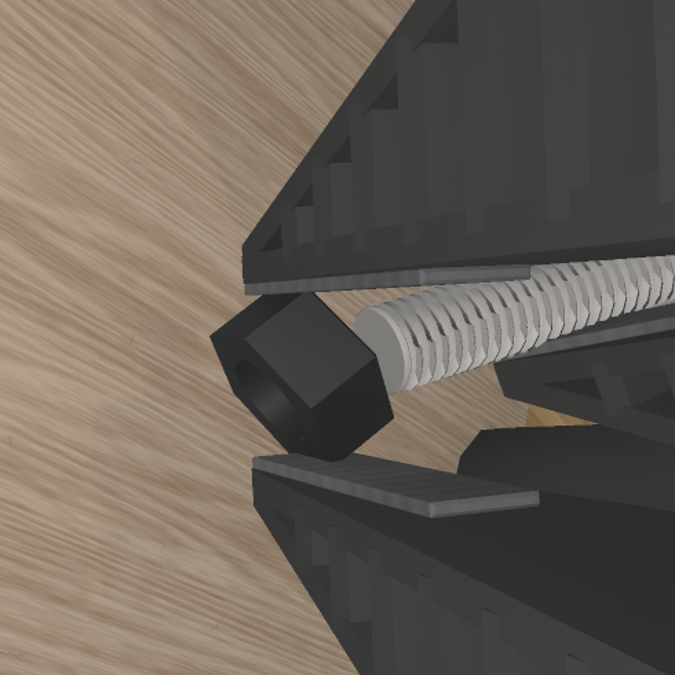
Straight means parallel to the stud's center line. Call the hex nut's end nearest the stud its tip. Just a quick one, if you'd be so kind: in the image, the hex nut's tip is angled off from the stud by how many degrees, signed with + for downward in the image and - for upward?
-20°
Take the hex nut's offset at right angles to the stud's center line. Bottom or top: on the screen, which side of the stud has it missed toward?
top
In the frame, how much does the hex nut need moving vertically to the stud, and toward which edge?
1.5 mm, toward the bottom edge
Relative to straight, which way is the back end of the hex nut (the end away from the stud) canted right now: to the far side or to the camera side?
Far side
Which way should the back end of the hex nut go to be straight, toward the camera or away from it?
Toward the camera, by 6°.
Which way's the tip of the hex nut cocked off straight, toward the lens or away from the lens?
Toward
